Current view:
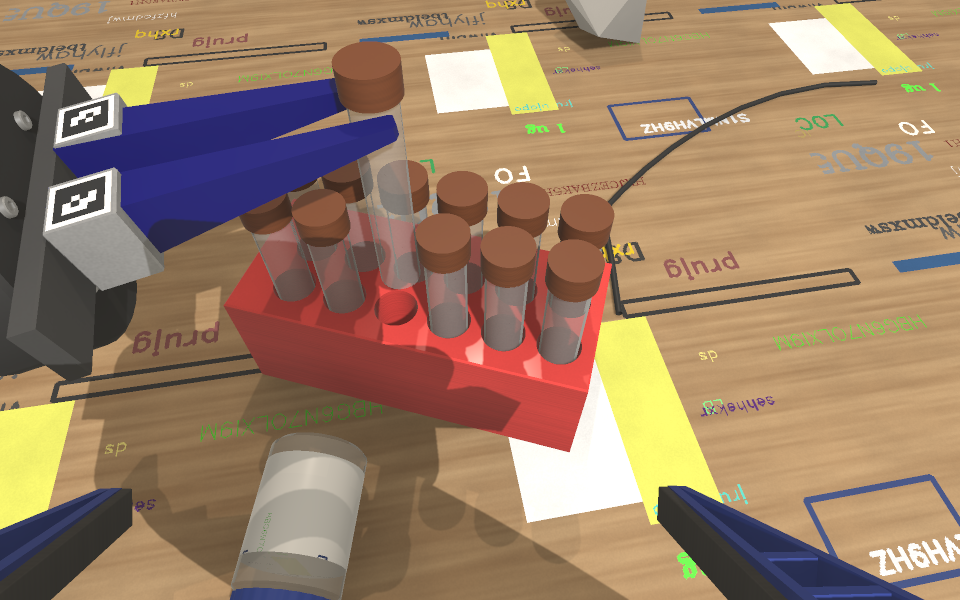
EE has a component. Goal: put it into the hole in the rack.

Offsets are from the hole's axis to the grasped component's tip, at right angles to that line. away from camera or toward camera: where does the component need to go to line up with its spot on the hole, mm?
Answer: toward camera, 2.9 mm
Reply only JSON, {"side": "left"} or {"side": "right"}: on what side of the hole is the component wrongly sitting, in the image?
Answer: {"side": "right"}
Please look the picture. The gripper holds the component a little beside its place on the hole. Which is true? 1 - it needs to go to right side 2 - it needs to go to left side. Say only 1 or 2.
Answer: 2
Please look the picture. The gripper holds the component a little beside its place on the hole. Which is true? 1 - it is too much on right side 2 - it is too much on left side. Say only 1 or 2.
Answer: 1
